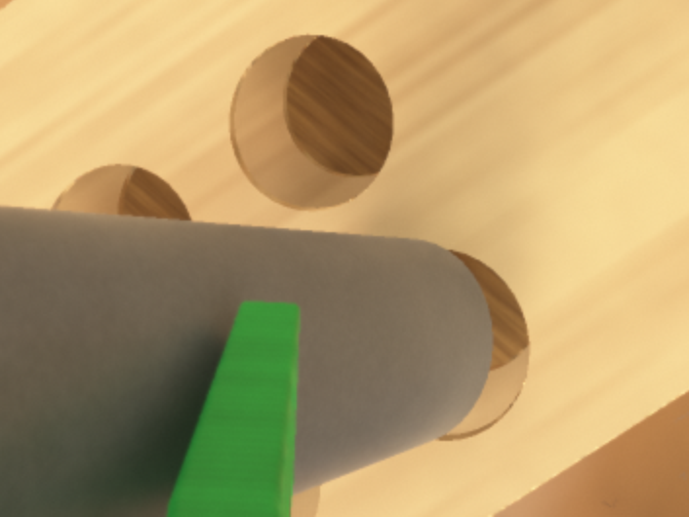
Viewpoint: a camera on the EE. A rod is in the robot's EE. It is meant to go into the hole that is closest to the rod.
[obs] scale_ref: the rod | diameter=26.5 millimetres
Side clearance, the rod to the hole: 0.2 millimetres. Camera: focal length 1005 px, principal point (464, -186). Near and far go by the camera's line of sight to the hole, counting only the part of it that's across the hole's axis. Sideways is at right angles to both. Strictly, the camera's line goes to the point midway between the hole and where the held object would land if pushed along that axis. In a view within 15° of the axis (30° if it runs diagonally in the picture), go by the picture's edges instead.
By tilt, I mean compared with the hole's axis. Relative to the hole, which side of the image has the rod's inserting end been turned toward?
Right

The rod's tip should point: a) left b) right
a

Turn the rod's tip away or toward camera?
toward

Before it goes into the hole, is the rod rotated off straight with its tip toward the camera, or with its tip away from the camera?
It's rotated with its tip away from the camera.

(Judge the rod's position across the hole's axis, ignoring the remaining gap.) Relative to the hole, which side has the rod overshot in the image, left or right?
Left

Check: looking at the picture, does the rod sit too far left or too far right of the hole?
Too far left

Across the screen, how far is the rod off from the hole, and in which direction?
4.7 mm to the left
